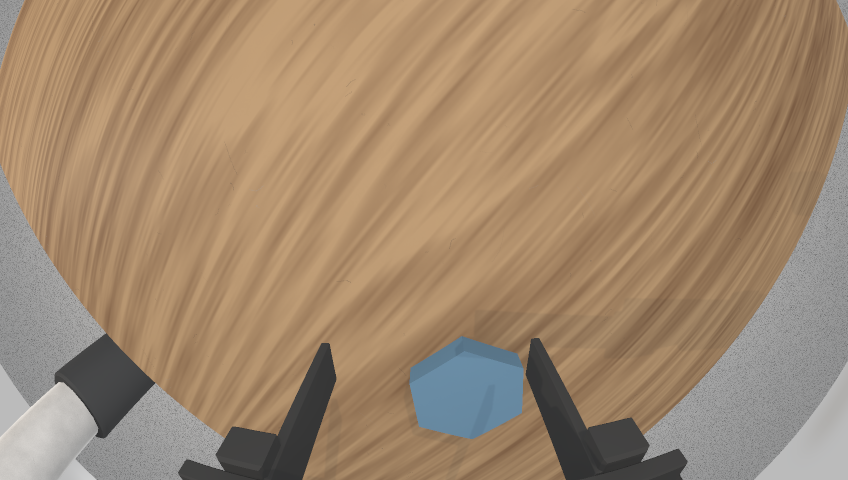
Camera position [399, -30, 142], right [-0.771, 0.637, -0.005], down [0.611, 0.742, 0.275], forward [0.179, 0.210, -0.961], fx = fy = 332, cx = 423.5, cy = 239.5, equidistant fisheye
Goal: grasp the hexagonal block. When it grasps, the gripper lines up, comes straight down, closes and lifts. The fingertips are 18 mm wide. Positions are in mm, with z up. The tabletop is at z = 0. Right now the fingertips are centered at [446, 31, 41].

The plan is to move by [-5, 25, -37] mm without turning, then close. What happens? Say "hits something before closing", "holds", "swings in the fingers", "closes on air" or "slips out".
slips out
